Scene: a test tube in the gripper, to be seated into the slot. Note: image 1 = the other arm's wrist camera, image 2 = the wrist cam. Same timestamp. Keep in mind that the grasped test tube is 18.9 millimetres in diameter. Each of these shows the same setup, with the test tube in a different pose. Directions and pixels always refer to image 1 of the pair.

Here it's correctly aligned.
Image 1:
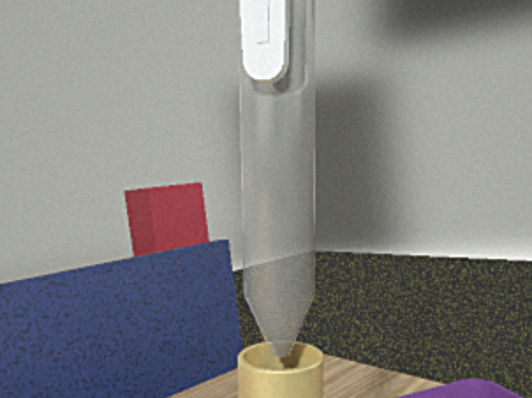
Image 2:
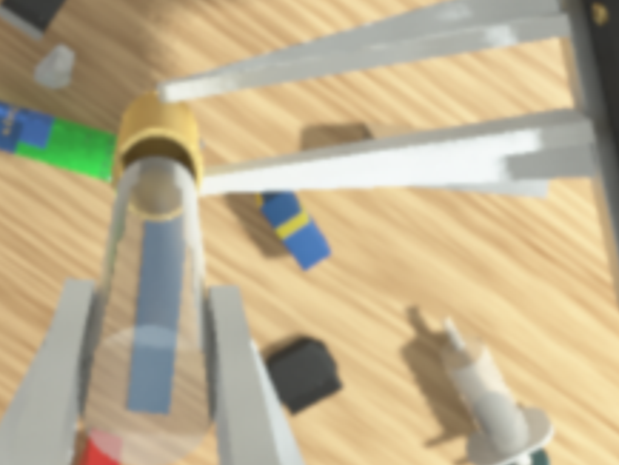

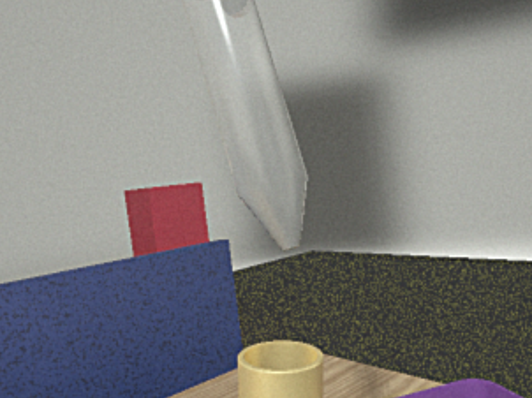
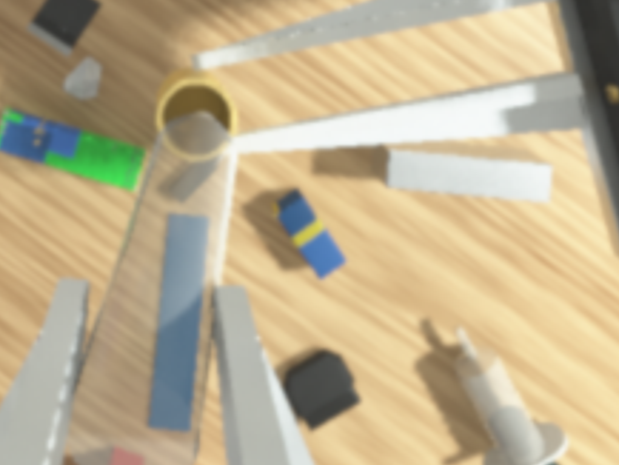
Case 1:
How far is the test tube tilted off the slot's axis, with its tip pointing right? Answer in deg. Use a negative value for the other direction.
16

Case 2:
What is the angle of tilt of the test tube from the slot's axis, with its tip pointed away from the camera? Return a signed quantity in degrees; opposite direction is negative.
-12
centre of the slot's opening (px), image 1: (280, 354)
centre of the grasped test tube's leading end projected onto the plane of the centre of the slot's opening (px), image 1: (292, 356)

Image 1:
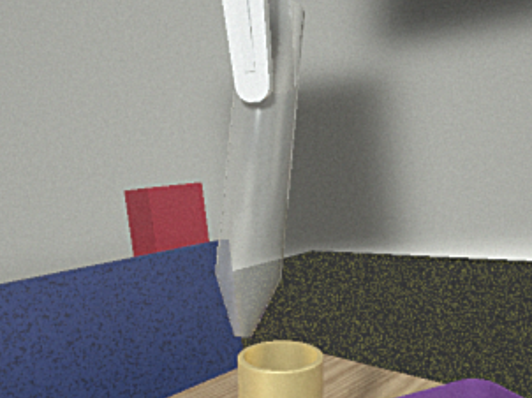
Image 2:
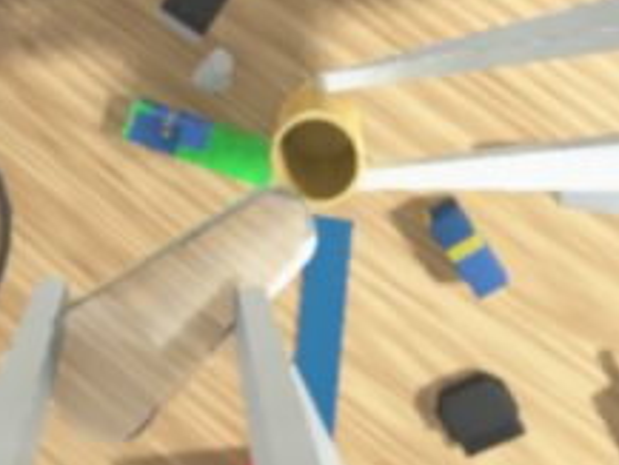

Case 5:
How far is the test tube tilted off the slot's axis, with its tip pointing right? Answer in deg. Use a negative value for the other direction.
-6

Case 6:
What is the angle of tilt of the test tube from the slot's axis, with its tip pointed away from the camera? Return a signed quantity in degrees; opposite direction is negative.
-13
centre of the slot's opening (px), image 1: (280, 354)
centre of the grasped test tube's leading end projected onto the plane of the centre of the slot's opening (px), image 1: (243, 345)

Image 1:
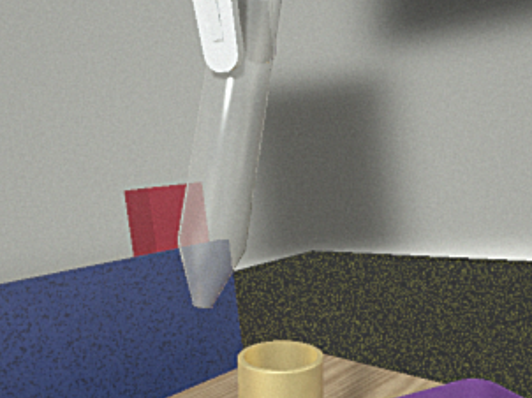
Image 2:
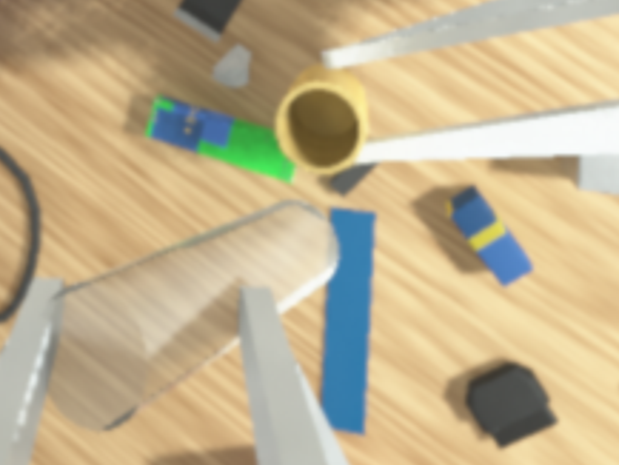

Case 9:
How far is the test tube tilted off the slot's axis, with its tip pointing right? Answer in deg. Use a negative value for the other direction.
-10

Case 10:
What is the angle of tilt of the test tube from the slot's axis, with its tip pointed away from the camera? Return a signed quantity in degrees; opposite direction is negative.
-14
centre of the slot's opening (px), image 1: (280, 354)
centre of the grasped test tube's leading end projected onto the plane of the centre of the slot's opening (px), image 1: (203, 350)

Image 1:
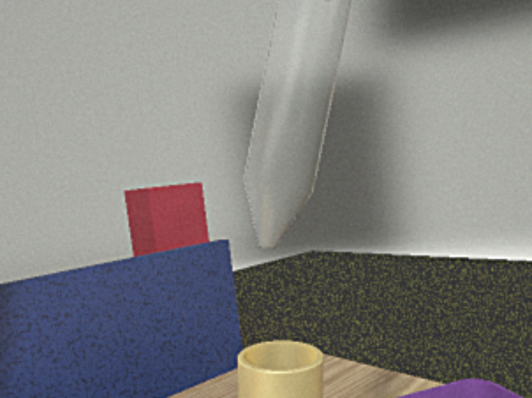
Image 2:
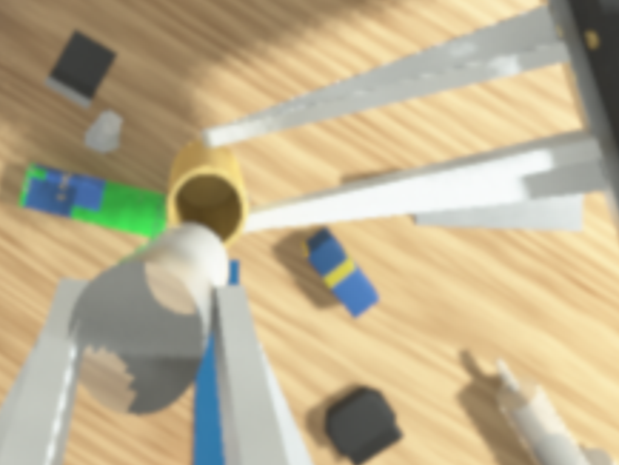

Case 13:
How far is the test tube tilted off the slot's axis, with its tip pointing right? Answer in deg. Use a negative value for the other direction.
-12

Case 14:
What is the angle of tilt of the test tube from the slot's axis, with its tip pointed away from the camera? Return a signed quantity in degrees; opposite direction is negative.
-1
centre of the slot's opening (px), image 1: (280, 354)
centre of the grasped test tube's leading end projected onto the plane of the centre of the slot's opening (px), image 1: (268, 348)

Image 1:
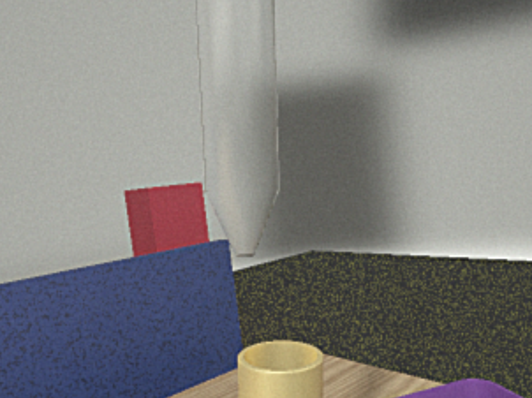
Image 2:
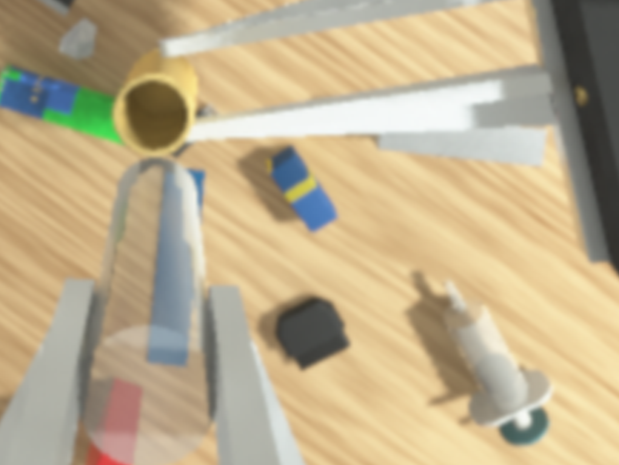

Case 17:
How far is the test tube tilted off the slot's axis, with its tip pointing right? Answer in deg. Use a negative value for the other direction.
1

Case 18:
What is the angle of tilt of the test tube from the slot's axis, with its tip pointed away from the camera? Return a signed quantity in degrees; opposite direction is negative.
3
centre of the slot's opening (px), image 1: (280, 354)
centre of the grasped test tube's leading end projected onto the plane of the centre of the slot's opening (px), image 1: (247, 356)
